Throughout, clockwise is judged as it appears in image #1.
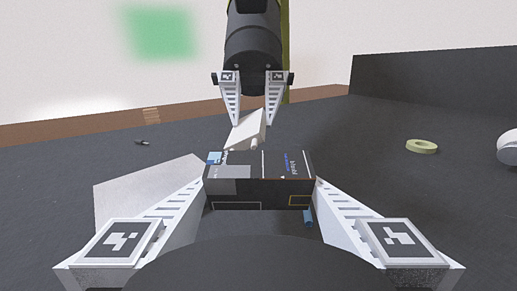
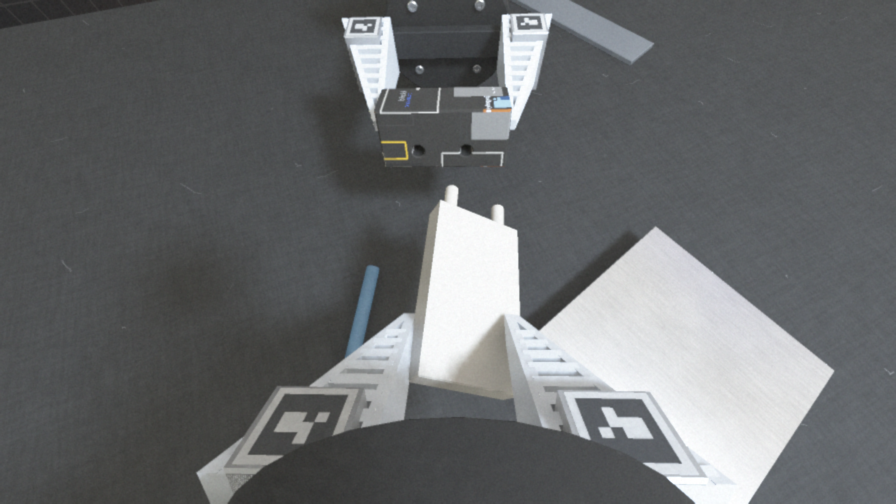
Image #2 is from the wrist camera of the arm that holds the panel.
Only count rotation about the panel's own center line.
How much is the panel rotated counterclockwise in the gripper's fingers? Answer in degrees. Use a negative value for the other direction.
+28
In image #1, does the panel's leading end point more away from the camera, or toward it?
toward
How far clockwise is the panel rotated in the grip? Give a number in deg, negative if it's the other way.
-28
